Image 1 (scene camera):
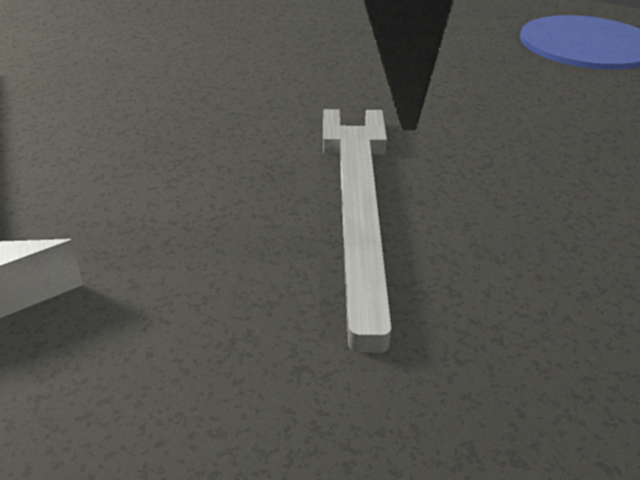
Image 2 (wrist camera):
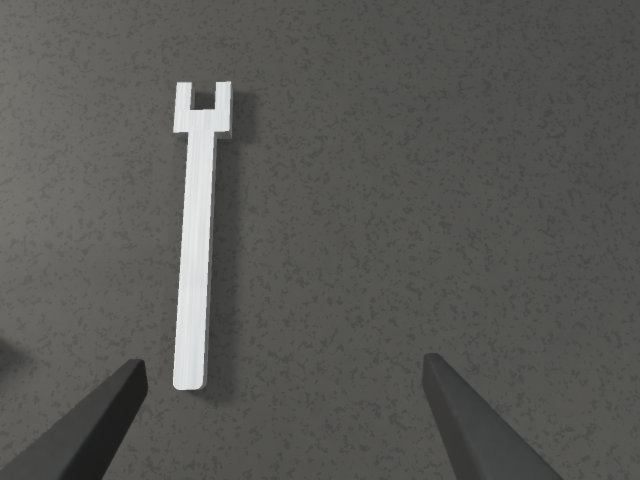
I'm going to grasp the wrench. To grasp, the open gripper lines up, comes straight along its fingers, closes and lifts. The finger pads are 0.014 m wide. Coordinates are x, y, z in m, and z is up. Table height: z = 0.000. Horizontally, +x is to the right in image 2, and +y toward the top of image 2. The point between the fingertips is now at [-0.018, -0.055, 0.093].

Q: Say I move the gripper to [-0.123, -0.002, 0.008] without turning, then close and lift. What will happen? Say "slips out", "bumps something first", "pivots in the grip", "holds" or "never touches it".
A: bumps something first
